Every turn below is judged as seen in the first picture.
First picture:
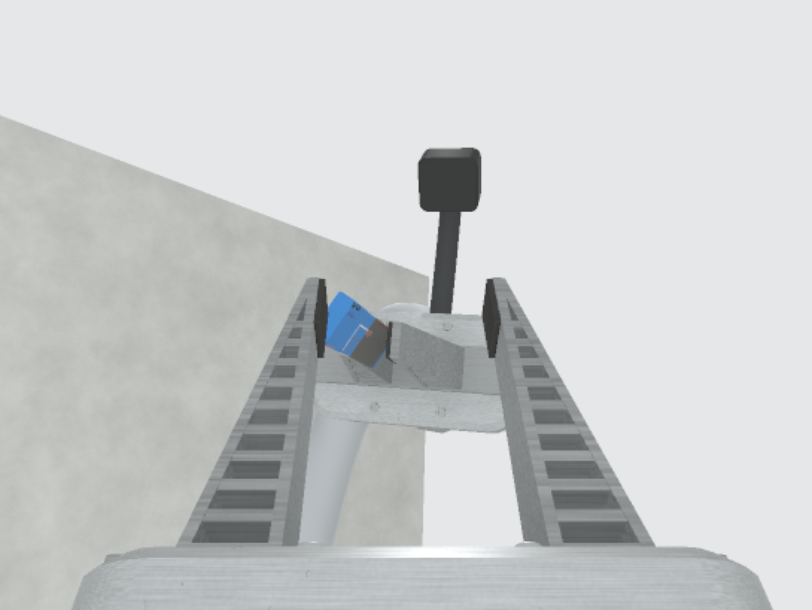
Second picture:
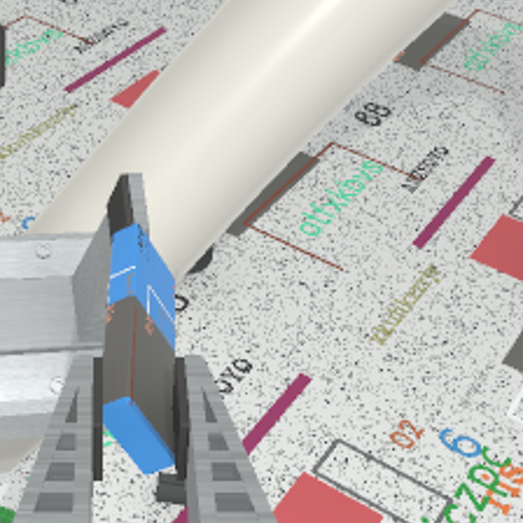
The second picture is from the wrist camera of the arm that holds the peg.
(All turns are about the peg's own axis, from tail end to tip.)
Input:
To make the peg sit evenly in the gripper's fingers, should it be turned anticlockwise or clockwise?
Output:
anticlockwise
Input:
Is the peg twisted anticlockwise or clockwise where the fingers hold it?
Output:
clockwise
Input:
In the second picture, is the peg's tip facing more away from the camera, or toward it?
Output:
away
